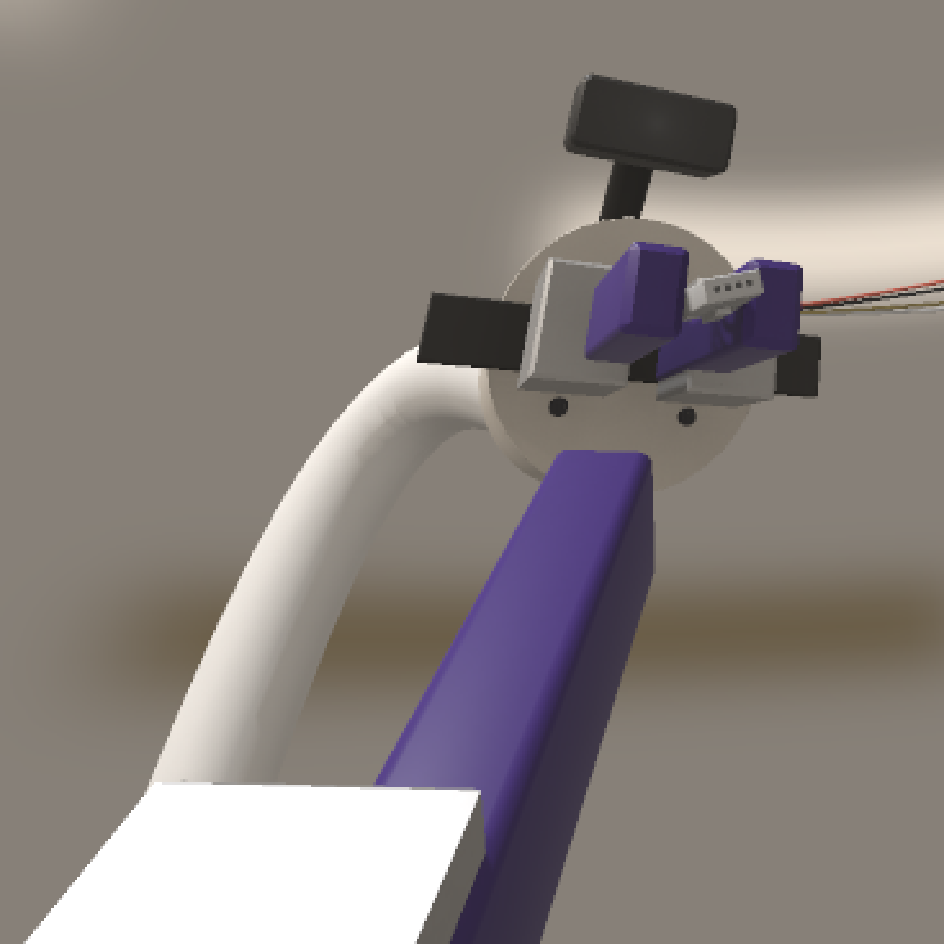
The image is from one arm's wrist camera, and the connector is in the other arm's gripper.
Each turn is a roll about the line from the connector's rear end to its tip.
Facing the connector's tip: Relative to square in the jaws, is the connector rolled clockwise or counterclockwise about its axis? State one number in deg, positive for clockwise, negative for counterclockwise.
-18
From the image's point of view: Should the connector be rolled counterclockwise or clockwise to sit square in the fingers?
clockwise
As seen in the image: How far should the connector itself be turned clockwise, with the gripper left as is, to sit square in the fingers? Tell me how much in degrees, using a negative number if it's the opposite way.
18
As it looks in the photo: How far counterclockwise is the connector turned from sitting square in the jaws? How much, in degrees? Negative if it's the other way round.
18
